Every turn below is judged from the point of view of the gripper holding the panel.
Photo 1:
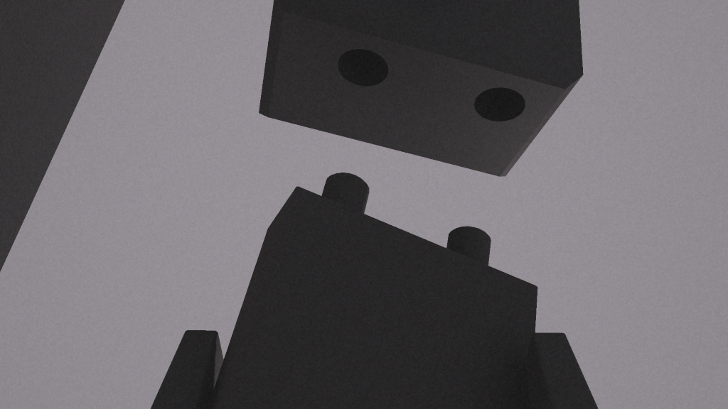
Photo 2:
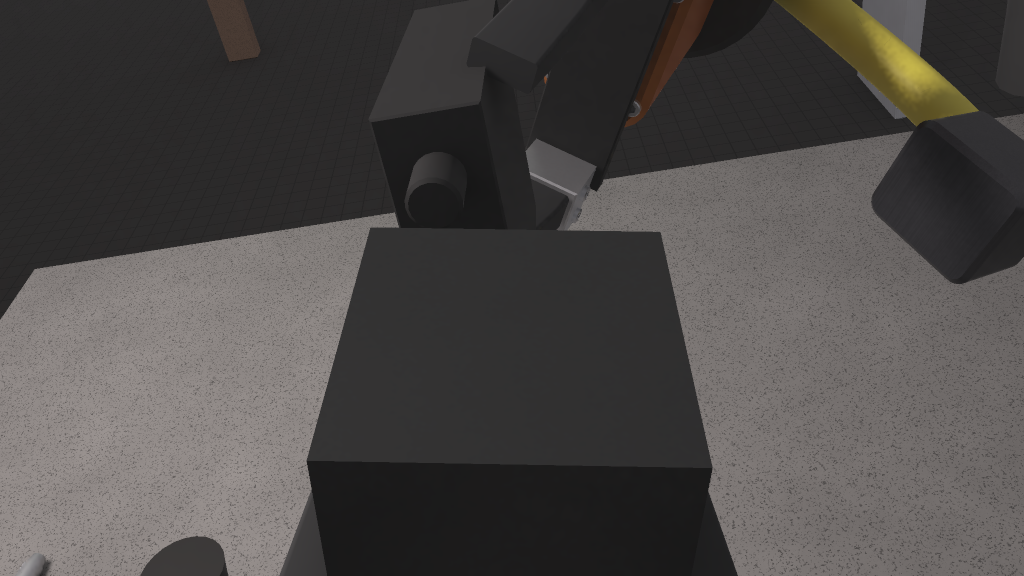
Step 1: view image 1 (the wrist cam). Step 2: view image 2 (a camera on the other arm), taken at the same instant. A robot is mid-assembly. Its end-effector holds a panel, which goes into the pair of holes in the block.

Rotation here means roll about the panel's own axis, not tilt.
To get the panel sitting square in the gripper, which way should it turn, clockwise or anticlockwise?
anticlockwise

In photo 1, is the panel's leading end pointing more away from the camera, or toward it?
away

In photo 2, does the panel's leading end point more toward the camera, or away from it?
toward
